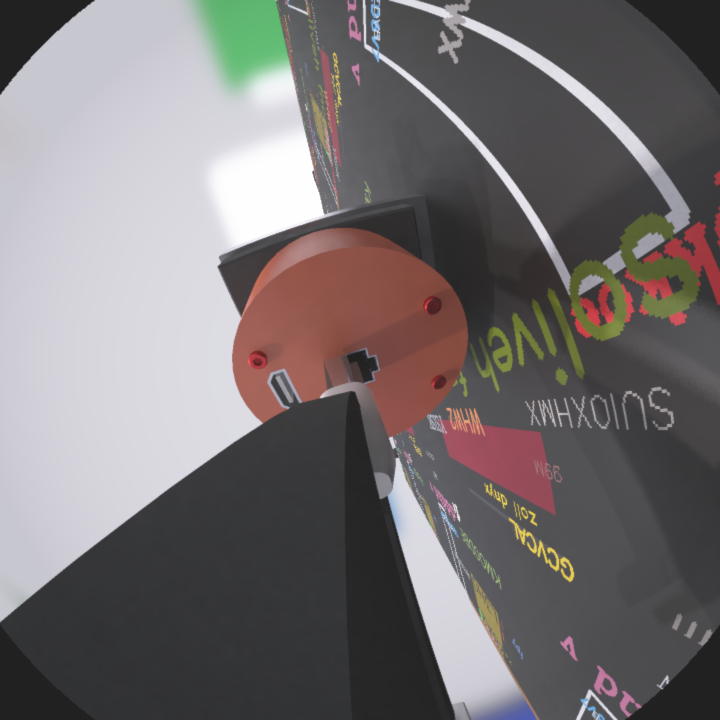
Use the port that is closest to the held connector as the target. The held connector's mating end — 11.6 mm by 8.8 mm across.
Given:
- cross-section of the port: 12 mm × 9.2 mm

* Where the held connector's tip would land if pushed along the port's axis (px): (339, 369)
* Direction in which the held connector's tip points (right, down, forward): [-0.18, -0.48, 0.86]
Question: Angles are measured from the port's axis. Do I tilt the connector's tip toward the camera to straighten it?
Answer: Yes.
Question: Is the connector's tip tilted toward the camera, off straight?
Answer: No.
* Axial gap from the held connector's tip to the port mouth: 2.1 mm
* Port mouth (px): (358, 368)
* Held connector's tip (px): (340, 373)
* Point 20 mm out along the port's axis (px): (374, 417)
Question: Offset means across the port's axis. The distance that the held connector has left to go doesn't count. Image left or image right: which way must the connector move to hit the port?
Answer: Image right
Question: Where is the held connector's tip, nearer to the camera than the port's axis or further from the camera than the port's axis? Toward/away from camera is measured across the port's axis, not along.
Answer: Nearer
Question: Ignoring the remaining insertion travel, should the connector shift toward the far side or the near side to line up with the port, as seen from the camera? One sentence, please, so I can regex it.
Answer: It should shift toward the far side.
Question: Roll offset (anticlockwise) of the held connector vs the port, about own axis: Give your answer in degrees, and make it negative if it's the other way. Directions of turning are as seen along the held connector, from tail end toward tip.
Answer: 0
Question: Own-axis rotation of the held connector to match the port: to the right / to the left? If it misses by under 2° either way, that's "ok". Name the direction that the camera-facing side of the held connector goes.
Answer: ok
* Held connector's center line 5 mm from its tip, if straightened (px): (343, 384)
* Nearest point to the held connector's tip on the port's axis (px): (359, 373)
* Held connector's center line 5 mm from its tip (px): (342, 383)
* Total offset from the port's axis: 5.6 mm
